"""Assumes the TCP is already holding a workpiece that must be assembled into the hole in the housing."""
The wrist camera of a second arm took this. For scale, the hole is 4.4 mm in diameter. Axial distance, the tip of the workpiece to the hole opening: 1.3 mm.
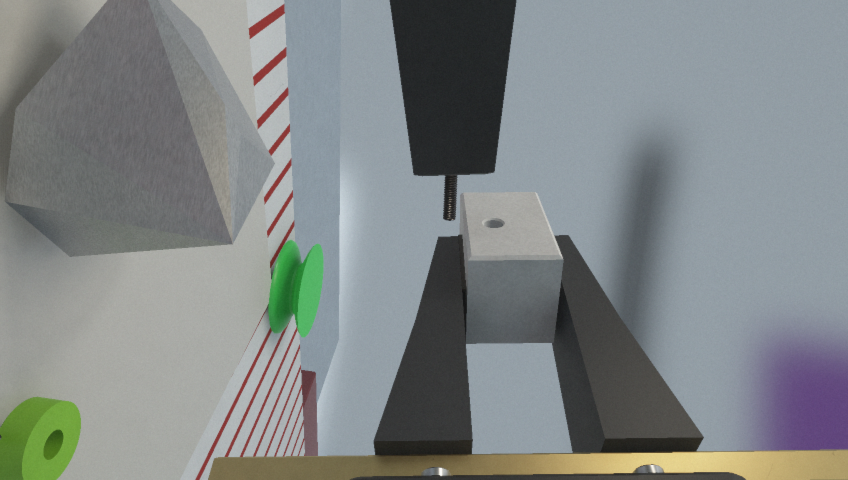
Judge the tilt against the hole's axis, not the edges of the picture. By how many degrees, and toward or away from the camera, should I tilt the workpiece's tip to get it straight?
7 degrees, away from the camera.
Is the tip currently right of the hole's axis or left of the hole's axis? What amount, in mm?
10 mm left
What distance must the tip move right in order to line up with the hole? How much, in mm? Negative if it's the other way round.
10
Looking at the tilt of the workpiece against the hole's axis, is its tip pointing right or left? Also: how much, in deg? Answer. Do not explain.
2 degrees left
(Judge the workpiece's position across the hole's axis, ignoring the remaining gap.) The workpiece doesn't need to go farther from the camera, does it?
Yes, it does.
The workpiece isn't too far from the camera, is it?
No, it isn't.
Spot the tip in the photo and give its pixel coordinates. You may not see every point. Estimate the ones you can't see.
(449, 218)
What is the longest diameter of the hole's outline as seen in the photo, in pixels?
19
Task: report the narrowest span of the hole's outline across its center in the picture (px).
9
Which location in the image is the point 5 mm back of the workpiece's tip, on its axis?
(450, 197)
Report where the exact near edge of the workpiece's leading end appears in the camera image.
(449, 220)
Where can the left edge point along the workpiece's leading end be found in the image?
(442, 218)
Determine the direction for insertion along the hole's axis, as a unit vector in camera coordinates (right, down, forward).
[0.00, 0.87, 0.49]
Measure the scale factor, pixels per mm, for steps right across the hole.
4.4
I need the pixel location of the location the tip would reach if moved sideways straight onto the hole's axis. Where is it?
(493, 217)
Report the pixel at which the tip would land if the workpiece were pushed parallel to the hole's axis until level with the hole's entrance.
(449, 223)
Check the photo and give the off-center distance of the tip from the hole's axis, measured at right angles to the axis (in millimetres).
10
